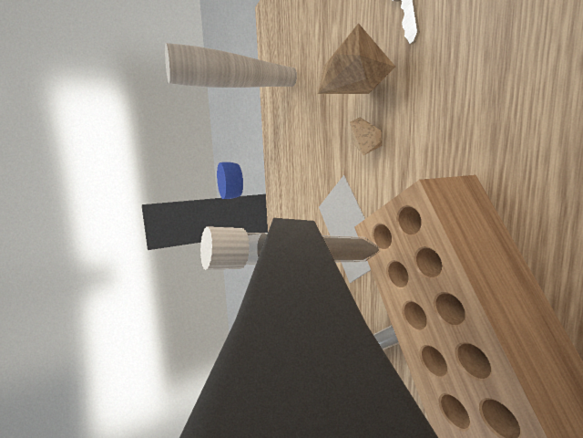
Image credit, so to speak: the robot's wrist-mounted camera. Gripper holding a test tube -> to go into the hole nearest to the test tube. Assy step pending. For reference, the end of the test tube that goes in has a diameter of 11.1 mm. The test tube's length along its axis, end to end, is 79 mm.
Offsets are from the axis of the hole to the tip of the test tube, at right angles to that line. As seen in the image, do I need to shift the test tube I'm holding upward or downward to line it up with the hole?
upward
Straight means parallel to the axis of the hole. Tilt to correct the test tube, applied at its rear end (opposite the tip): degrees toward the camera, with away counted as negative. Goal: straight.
-7°
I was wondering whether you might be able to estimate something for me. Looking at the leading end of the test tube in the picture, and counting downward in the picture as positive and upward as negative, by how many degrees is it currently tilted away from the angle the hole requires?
+9°
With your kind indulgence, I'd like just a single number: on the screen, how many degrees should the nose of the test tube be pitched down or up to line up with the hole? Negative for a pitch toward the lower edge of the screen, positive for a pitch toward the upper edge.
+9°
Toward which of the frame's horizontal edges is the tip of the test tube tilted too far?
Toward the bottom edge
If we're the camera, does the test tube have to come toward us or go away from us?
away from us
